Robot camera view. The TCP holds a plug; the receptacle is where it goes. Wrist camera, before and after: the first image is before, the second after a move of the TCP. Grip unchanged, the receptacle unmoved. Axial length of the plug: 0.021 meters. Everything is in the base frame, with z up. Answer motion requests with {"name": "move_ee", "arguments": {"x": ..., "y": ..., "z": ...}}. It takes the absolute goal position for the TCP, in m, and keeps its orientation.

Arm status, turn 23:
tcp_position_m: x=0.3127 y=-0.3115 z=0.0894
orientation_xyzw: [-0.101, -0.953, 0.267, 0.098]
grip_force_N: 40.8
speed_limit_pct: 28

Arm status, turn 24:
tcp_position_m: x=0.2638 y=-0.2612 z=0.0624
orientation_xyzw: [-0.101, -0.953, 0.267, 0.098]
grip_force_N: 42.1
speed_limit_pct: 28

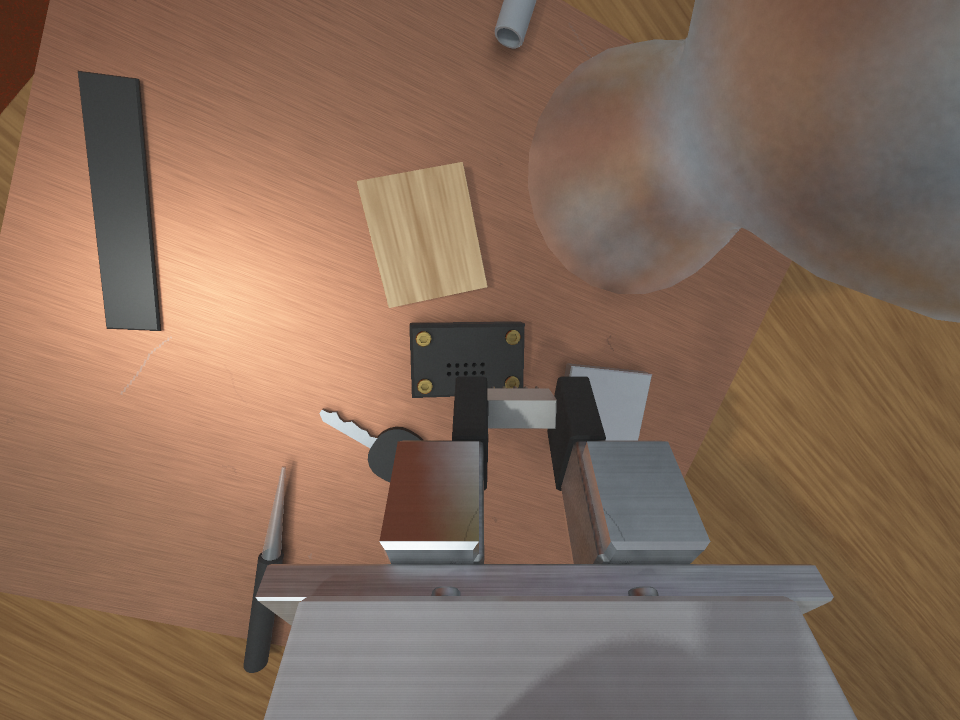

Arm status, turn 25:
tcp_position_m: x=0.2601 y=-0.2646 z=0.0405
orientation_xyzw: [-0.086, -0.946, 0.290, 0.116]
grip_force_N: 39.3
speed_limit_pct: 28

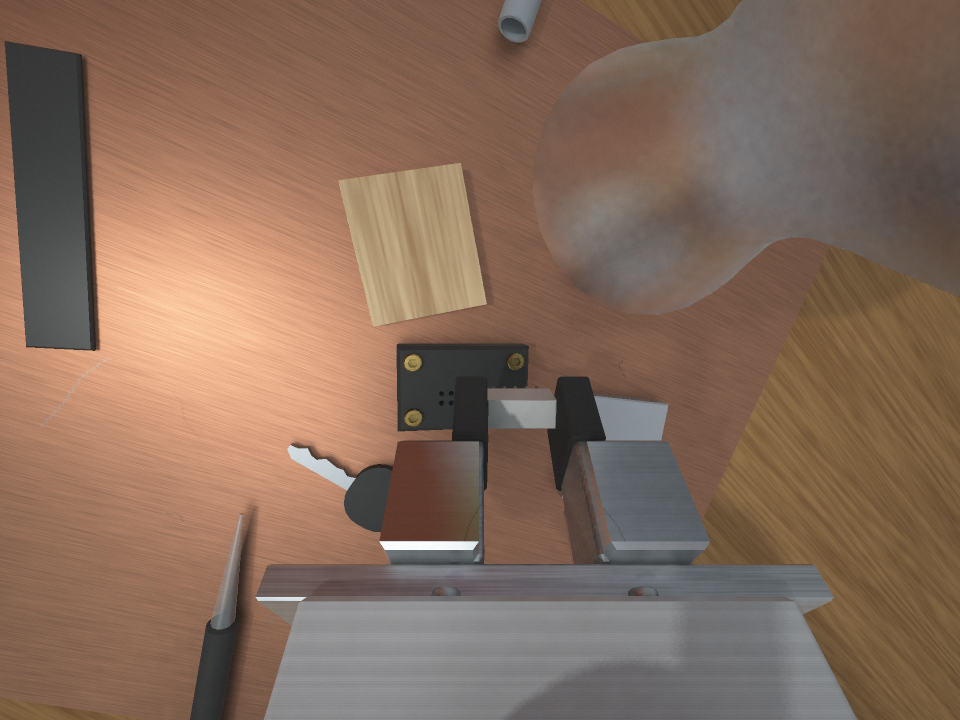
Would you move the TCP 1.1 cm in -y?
{"name": "move_ee", "arguments": {"x": 0.2601, "y": -0.2756, "z": 0.0405}}

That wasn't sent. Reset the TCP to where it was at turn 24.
{"name": "move_ee", "arguments": {"x": 0.2638, "y": -0.2612, "z": 0.0624}}
